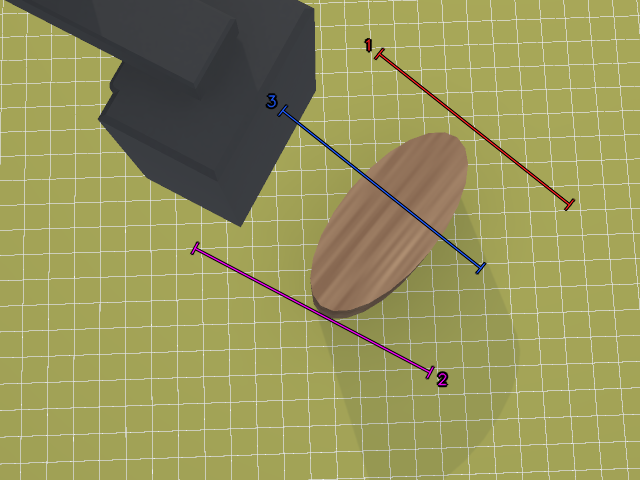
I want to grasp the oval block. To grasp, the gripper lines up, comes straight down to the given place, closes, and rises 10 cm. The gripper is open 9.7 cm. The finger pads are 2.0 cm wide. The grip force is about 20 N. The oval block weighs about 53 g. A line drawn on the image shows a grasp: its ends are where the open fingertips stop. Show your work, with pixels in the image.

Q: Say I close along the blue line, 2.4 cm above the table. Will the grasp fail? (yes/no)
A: Open fingertips: (282, 110) and (480, 268)
Way in: clear.
The fingers overlap it by 1.5 cm from their tips.
Width at the pads: 3.5 cm
Once gripped, the pads press on it head-on.
Weight: about 53 g
Center of mass: (386, 229), 1.0 cm horizontally from the middle of where it's gripped
The pads can hold that.
Answer: no
